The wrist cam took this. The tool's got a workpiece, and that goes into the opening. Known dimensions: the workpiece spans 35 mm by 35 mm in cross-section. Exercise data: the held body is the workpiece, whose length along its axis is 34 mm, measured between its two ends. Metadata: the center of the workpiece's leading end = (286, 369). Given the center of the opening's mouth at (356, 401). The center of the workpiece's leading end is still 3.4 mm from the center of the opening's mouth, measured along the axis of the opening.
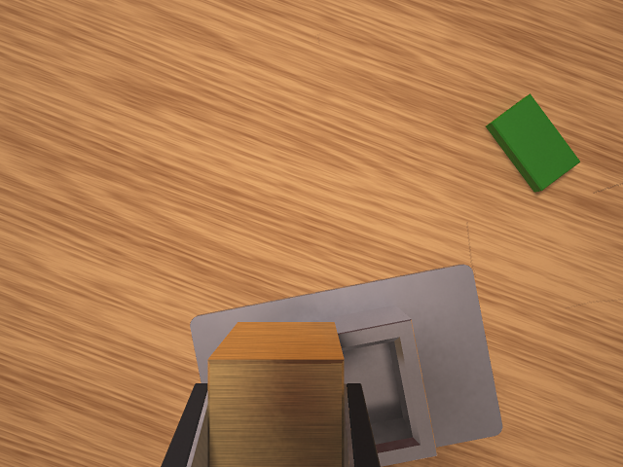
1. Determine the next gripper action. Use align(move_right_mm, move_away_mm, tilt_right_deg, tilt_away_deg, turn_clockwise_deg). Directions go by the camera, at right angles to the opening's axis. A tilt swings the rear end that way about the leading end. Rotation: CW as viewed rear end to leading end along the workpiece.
align(25.0, 15.3, 0, 0, -11)
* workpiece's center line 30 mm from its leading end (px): (277, 419)
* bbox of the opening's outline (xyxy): [297, 343, 414, 459]
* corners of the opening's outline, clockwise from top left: (297, 362), (395, 343), (414, 440), (316, 459)
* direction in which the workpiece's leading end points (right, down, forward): [0.00, -0.01, 1.00]
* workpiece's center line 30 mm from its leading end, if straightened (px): (277, 419)
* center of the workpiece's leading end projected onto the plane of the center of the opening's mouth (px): (287, 365)
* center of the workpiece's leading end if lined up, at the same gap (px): (357, 406)
